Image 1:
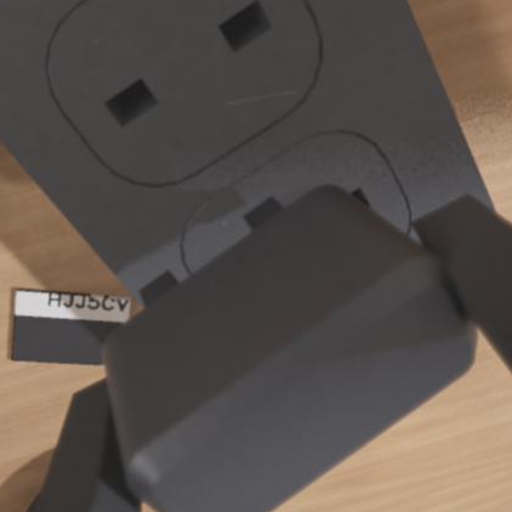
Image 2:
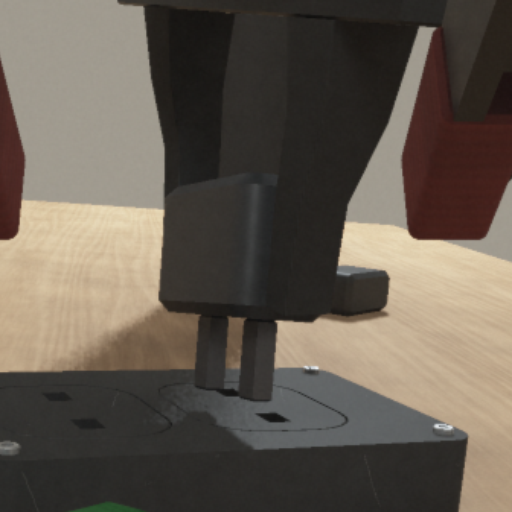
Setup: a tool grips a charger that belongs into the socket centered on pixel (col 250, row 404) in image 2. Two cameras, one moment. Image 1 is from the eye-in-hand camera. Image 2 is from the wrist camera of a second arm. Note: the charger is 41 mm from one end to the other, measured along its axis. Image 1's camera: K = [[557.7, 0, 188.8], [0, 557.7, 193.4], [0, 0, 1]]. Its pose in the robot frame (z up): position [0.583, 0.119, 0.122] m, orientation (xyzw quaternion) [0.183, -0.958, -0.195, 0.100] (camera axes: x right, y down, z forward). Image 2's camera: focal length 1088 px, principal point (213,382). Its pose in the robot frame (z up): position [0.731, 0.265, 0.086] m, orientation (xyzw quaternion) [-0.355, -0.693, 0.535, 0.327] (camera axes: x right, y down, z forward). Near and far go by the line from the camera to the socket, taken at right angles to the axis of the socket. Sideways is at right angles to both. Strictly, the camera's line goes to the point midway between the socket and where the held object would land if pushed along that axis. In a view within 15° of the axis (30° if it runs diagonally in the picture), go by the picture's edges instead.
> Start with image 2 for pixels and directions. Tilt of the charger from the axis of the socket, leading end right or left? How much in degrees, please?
0°
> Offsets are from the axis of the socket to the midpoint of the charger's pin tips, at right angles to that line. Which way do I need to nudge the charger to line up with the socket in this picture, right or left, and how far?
Right, 4.2 mm
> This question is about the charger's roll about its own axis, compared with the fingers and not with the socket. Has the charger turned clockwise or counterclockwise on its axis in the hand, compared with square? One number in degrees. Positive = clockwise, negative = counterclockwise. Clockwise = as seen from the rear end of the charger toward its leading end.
1
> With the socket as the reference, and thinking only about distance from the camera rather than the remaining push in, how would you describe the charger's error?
Closer to the camera than the target
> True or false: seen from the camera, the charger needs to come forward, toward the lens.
False
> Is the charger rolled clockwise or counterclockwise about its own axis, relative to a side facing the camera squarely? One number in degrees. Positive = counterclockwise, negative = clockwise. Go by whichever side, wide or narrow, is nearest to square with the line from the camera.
25
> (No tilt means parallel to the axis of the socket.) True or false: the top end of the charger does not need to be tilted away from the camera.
True
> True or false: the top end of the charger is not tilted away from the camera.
False
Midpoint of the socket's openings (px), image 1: (297,238)
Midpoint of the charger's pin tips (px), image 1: (210,249)
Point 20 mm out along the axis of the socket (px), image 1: (335,299)
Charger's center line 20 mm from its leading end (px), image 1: (251,314)
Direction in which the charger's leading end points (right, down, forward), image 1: [-0.26, -0.38, 0.89]
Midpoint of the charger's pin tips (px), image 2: (230,394)
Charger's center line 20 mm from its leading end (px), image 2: (237,293)
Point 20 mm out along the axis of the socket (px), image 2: (257,312)
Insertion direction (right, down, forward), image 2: [-0.07, 0.97, 0.21]
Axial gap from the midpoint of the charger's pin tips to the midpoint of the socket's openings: 5.8 mm
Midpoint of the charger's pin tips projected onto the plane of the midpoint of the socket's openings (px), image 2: (228,422)
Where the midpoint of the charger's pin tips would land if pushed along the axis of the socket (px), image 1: (205,233)
